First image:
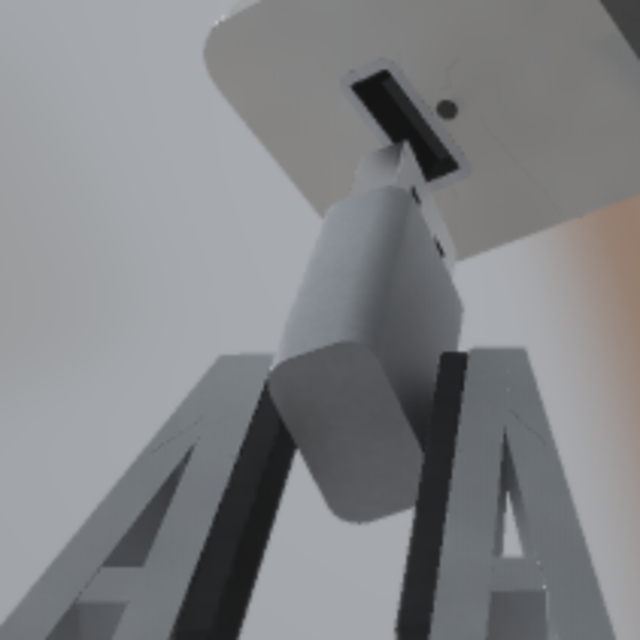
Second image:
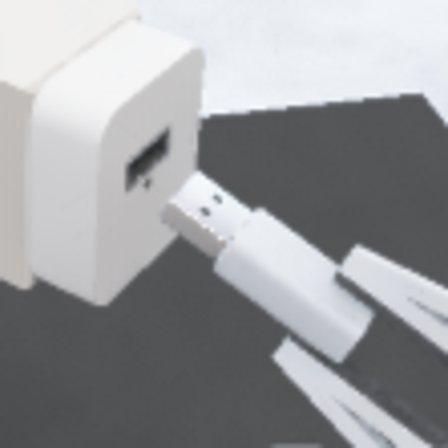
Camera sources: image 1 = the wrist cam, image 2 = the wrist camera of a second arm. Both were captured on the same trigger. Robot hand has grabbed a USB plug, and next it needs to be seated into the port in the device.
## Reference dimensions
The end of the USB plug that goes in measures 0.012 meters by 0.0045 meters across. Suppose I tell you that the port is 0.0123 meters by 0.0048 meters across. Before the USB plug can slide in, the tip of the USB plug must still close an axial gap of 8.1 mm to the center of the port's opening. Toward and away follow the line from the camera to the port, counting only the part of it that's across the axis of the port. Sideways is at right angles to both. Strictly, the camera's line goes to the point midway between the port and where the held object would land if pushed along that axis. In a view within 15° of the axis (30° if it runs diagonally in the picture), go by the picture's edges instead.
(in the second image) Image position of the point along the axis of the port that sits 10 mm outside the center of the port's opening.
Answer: (199, 179)

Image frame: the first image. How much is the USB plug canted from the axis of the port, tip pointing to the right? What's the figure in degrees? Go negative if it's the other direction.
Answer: -7

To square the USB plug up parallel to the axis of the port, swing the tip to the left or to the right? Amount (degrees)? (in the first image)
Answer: Right, 7°

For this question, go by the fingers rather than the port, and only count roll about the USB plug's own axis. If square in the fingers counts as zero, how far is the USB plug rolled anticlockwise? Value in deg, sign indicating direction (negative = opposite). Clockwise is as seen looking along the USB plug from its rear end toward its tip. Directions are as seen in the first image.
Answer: 19

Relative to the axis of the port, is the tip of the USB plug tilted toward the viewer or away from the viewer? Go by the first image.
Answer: Away

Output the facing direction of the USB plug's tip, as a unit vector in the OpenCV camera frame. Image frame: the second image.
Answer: [-0.80, -0.60, 0.08]

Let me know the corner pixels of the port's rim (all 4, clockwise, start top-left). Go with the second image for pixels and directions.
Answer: (129, 163), (168, 129), (166, 152), (127, 186)

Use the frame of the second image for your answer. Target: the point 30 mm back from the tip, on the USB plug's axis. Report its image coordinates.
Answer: (324, 304)

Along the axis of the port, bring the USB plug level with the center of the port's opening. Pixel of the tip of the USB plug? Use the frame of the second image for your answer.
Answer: (135, 175)

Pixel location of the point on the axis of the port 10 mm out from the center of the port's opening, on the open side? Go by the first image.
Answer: (365, 189)

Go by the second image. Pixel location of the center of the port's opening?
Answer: (148, 157)

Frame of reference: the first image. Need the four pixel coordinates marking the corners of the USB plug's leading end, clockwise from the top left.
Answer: (360, 155), (407, 138), (458, 252), (412, 268)

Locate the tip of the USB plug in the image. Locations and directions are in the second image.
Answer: (177, 193)

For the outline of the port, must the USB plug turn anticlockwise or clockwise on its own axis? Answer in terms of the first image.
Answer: Anticlockwise

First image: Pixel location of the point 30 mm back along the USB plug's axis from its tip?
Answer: (366, 378)

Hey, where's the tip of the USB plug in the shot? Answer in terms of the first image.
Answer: (410, 204)

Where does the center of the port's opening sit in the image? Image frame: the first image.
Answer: (405, 127)

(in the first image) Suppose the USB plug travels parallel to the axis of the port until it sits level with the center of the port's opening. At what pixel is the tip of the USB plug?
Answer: (440, 153)
